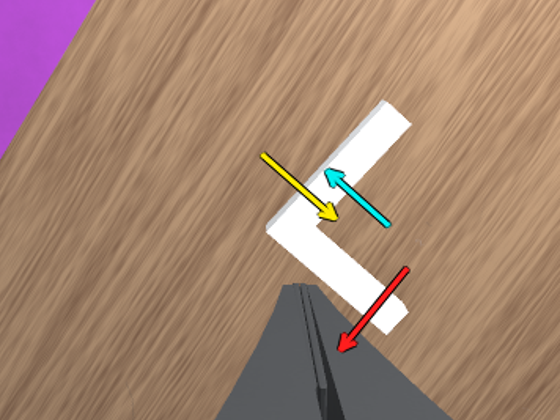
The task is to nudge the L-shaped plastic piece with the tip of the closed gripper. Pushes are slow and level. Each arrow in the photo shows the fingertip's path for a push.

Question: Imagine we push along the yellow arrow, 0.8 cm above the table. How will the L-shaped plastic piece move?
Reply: It slides along with almost no turn.
